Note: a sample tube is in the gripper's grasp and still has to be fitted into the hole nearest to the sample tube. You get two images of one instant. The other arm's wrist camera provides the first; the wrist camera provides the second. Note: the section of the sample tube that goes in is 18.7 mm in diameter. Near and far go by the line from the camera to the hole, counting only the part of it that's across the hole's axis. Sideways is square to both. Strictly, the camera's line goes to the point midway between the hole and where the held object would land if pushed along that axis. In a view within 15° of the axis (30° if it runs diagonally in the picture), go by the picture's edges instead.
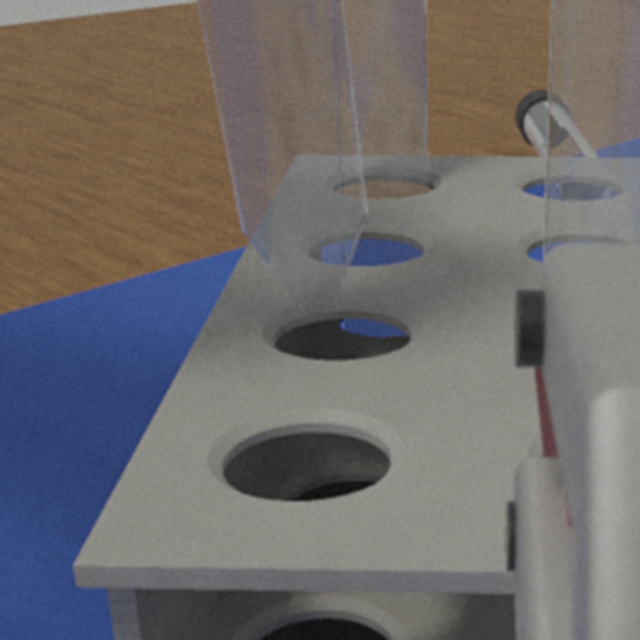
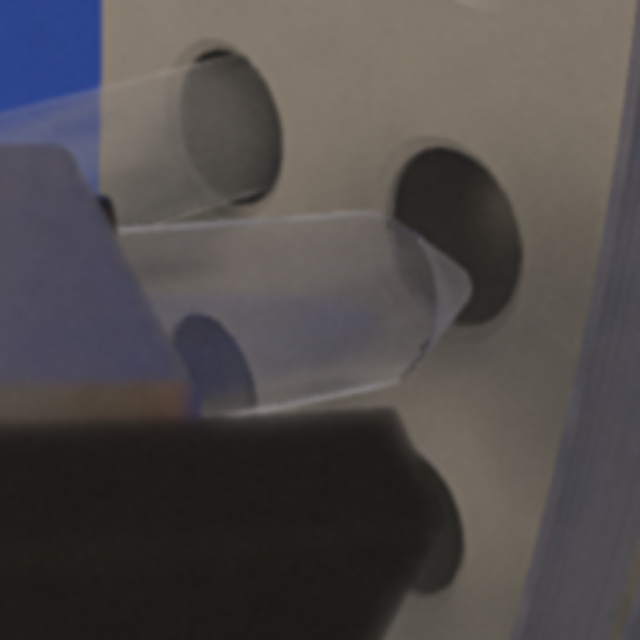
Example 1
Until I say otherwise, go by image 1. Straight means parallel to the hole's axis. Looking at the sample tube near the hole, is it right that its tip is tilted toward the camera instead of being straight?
No

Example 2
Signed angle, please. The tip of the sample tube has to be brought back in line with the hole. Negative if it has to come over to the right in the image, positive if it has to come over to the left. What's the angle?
5°

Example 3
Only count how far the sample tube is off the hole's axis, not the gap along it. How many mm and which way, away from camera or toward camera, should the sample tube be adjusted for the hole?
4 mm toward the camera.

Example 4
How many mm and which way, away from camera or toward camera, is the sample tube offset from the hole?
4 mm away from the camera.

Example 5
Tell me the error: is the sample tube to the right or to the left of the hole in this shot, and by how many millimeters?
To the left, 3 millimeters

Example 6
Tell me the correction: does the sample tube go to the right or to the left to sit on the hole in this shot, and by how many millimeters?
To the right, 3 millimeters

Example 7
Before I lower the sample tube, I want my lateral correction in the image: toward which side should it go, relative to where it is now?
The right.
